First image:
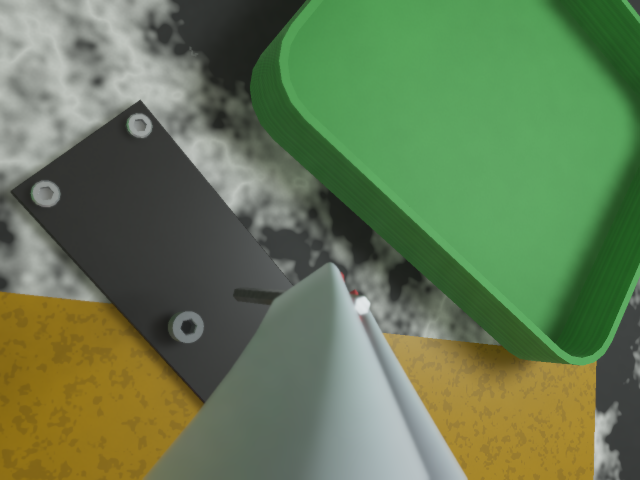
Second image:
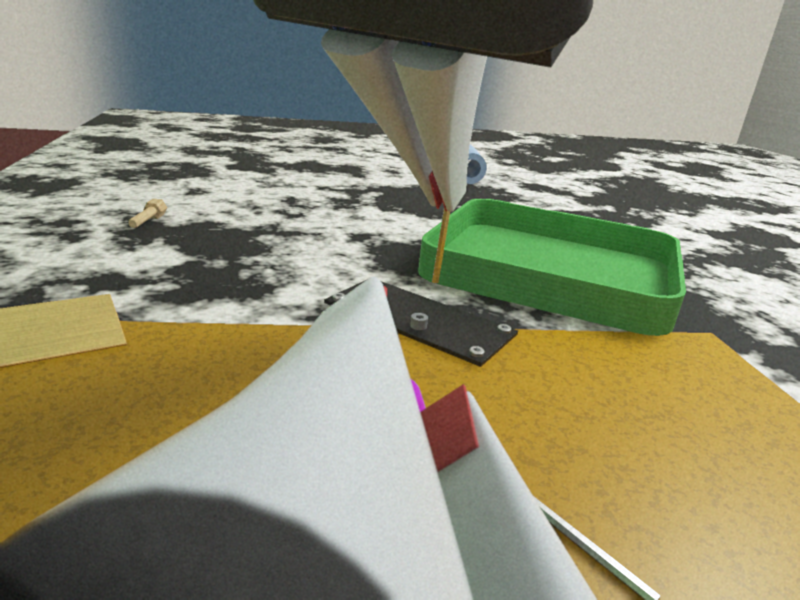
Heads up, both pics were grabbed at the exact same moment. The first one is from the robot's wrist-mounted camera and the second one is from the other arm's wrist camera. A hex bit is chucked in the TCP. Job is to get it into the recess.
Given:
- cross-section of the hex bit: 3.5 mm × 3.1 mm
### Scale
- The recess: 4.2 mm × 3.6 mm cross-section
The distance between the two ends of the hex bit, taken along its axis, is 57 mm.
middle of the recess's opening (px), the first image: [188, 327]
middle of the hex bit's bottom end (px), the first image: [239, 294]
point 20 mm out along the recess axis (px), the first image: [211, 329]
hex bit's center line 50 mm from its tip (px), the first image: [340, 303]
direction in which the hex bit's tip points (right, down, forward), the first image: [-0.47, 0.04, 0.88]
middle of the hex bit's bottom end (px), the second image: [435, 282]
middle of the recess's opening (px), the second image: [419, 316]
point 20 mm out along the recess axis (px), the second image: [423, 279]
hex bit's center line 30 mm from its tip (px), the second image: [444, 225]
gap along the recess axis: 14.7 mm
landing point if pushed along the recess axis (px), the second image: [431, 308]
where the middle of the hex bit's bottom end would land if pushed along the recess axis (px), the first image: [220, 295]

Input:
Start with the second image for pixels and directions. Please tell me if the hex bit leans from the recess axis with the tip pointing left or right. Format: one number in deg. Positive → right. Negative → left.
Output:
-2

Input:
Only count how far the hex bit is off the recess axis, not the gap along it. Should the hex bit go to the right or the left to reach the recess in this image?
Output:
The left

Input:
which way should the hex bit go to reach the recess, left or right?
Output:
left

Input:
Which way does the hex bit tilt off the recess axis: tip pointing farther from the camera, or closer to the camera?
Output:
farther

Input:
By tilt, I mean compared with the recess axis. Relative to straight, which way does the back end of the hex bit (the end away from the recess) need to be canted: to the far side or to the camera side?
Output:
Far side

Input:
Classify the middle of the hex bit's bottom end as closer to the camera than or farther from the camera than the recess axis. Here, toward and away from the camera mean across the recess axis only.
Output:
farther
